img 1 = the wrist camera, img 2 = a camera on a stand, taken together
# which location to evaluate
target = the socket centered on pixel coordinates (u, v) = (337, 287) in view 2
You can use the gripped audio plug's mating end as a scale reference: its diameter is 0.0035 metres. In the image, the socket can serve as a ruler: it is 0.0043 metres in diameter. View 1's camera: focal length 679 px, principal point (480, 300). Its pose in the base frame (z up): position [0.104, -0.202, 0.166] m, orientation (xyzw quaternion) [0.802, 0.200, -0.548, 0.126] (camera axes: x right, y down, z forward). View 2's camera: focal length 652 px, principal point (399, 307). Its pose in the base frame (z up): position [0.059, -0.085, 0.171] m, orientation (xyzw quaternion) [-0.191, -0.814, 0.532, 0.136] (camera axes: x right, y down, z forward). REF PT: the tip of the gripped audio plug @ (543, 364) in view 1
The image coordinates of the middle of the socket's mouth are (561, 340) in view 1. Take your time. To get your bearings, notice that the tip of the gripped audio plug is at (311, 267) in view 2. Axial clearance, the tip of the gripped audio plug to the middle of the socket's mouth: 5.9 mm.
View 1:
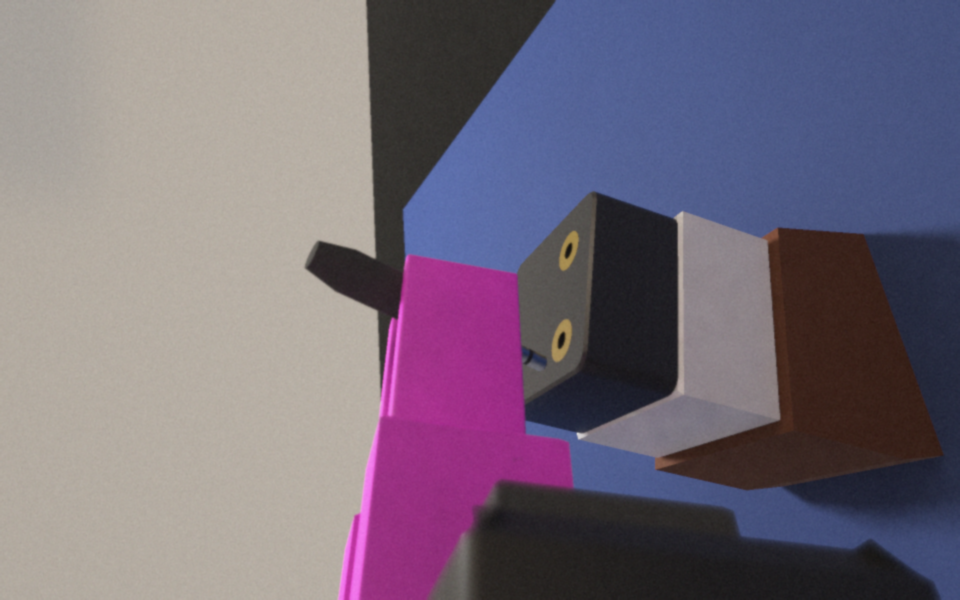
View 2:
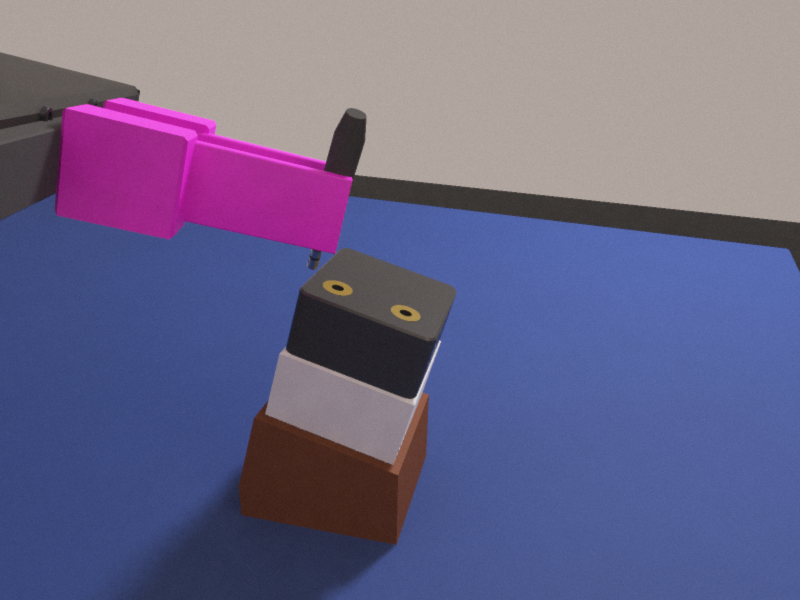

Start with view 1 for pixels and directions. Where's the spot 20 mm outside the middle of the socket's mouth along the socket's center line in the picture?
(481, 318)
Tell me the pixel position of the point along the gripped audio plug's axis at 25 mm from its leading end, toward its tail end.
(446, 318)
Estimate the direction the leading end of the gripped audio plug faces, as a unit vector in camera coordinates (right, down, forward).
[0.82, 0.41, 0.39]
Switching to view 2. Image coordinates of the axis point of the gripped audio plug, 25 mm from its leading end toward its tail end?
(330, 203)
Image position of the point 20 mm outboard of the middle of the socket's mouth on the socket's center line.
(352, 233)
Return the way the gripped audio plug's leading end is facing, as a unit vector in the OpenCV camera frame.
[-0.30, 0.73, 0.62]
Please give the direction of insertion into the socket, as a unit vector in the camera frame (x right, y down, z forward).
[-0.27, 0.86, 0.44]
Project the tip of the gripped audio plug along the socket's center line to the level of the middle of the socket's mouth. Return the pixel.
(307, 283)
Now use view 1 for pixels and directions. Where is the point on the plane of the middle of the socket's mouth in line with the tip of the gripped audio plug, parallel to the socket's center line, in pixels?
(568, 370)
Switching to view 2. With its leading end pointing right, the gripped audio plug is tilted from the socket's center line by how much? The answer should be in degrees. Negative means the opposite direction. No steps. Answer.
-2
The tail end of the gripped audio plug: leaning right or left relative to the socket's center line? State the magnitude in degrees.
2° right
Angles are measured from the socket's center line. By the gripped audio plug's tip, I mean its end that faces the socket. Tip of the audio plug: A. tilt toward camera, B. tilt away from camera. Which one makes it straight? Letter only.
A
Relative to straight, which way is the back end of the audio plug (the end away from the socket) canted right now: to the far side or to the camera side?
Camera side
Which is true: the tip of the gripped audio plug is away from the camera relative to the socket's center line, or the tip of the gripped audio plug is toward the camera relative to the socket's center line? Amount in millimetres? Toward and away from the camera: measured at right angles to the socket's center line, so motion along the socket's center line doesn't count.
2 mm toward
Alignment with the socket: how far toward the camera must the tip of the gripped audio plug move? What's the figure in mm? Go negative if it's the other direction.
-2
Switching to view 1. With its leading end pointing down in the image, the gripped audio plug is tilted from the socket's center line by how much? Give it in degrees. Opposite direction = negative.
10
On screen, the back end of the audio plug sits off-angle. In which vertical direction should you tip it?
Down
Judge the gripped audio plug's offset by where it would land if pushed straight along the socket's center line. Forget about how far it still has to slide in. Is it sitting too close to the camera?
Yes
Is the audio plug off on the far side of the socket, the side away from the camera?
No
